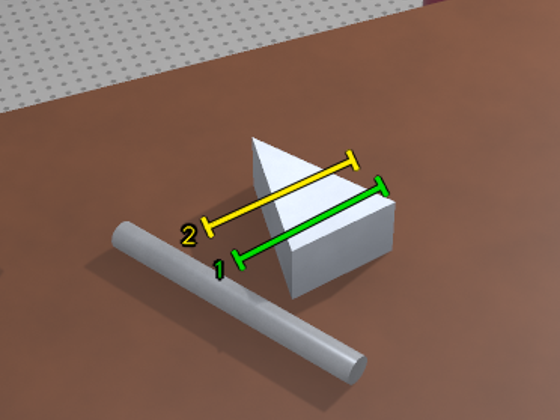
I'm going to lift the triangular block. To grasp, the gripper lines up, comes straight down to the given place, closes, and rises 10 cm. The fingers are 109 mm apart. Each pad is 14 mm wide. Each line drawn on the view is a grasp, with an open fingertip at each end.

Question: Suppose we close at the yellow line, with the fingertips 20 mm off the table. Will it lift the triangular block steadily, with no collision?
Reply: Yes.
